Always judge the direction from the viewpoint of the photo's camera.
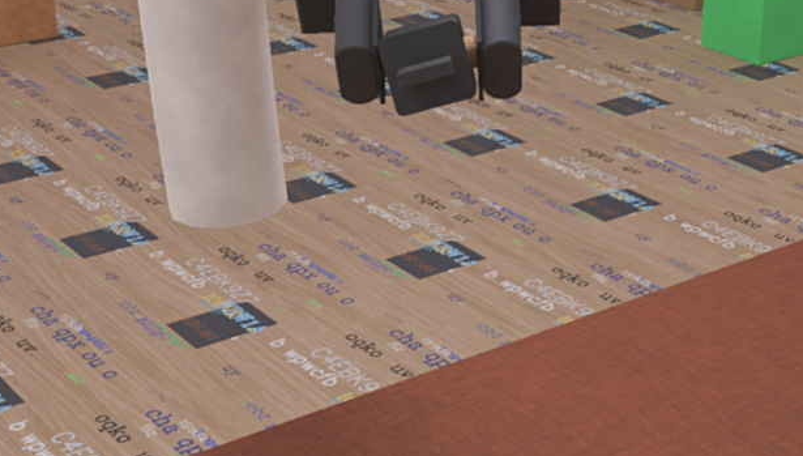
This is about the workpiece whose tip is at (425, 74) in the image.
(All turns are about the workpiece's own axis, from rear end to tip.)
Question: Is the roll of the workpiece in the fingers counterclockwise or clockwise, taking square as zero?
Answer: counterclockwise
